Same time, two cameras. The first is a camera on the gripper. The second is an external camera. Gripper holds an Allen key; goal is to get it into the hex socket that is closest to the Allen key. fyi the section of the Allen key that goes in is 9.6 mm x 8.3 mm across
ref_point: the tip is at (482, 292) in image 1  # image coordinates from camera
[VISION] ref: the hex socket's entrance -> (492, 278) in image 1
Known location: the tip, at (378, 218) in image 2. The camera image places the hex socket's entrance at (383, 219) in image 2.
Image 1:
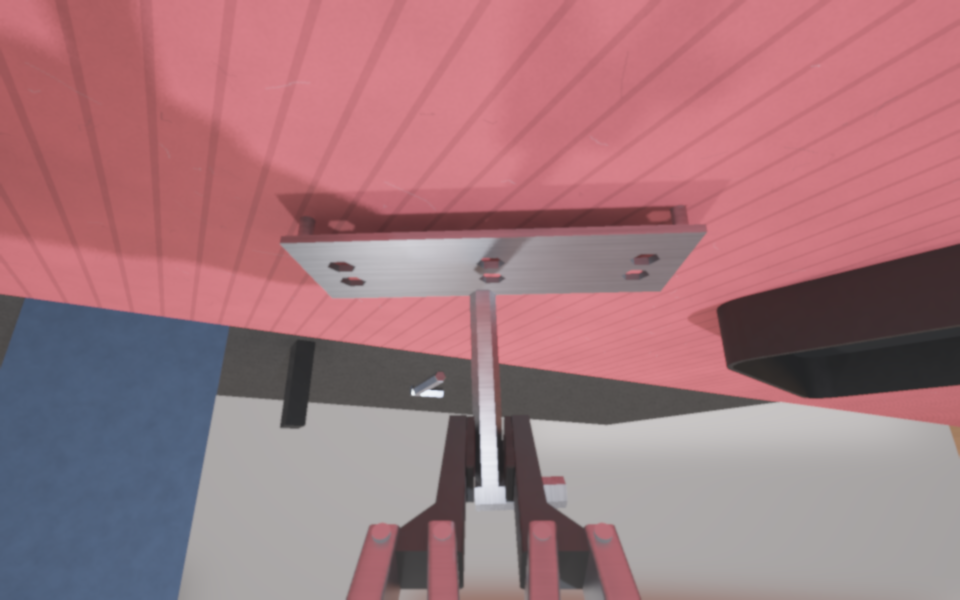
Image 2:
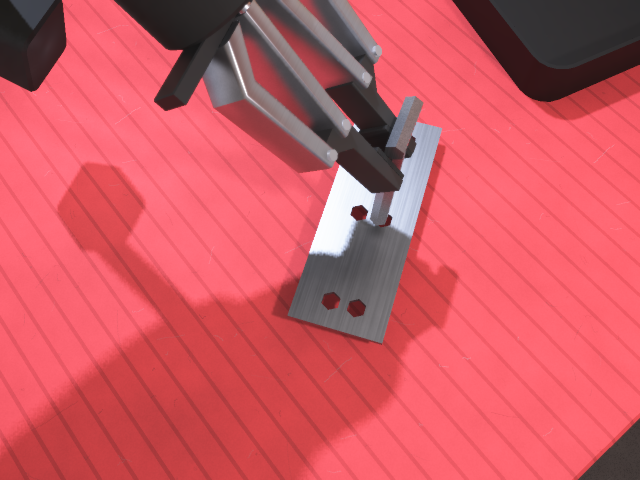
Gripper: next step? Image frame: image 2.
Tilt the Allen key's tail end 3 degrees to the left, pivoting on its tip. Turn it 3 degrees anticlockwise, as seen from its tail end. Shift the Allen key 3 mm to the right and 3 mm further from the camera. Then slide it straight in.
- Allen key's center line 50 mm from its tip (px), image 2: (391, 167)
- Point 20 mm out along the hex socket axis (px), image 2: (386, 201)
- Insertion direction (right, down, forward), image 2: [0.01, 0.41, 0.91]
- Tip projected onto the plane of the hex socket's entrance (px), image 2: (377, 223)
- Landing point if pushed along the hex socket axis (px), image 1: (482, 276)
